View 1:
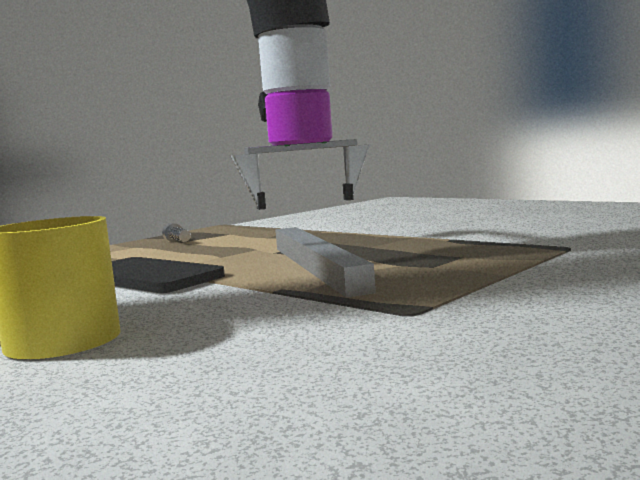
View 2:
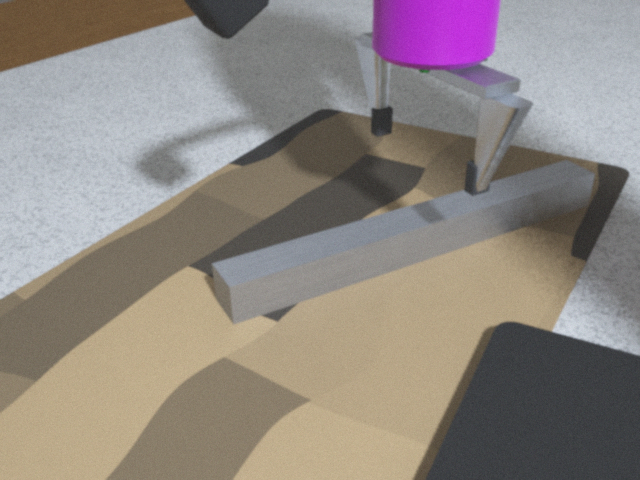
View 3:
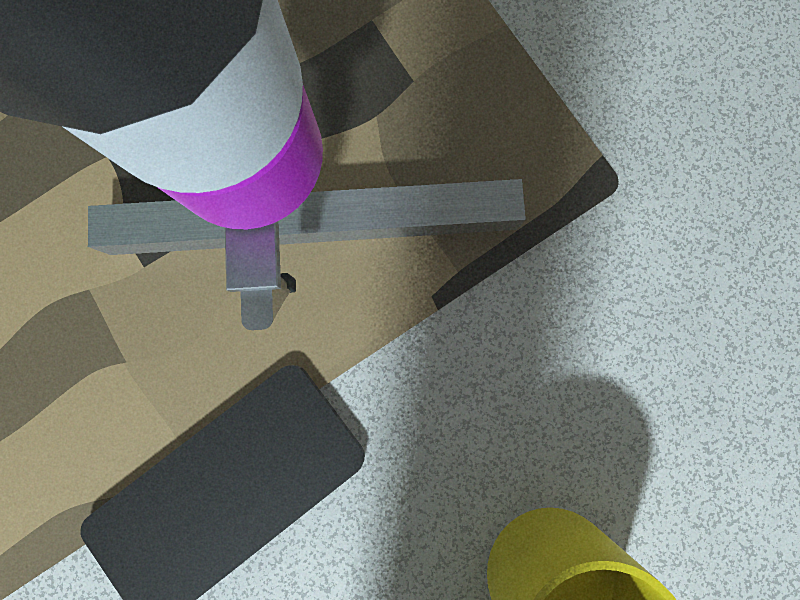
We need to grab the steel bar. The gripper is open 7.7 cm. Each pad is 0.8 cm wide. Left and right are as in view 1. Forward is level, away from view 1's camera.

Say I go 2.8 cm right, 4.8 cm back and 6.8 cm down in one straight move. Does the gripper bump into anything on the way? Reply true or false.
true
